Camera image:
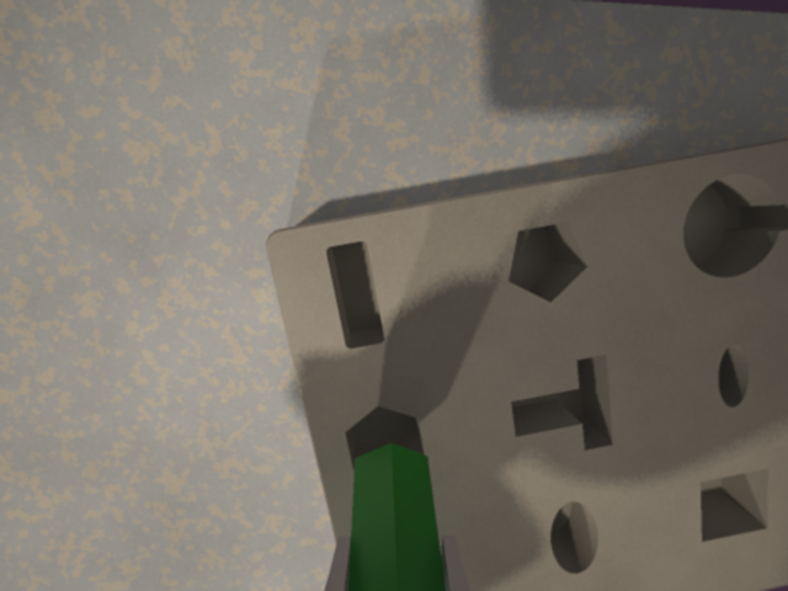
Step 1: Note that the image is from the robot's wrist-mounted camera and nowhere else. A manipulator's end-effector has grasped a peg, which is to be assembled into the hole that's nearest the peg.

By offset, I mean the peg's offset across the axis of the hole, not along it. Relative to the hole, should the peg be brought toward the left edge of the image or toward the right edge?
It should be brought toward the left edge.
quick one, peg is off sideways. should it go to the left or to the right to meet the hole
to the left
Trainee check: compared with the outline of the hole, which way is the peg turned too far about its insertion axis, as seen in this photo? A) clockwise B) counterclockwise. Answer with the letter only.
A
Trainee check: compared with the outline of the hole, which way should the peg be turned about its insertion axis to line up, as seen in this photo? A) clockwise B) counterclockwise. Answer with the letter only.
B
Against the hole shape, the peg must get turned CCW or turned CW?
CCW
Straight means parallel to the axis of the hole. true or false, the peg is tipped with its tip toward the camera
true
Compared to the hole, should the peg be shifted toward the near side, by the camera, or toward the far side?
Toward the near side, 0.9 mm.
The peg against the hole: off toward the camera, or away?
away
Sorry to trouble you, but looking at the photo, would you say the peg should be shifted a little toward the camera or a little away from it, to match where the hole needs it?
toward
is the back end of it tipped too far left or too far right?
left
